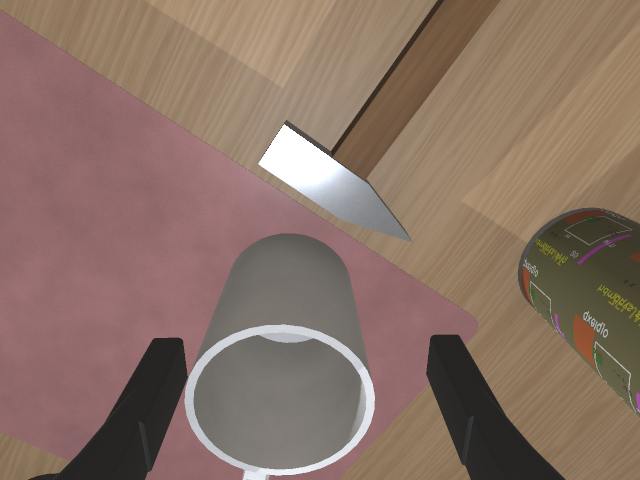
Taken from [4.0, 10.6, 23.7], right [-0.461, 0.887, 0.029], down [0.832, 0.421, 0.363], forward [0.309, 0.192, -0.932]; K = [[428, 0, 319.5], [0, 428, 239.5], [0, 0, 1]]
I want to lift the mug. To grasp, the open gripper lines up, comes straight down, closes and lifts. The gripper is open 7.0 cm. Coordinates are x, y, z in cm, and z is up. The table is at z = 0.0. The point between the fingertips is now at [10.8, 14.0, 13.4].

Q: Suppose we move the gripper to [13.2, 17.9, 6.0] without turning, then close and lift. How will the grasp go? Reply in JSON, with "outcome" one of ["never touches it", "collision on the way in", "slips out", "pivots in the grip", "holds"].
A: {"outcome": "holds"}
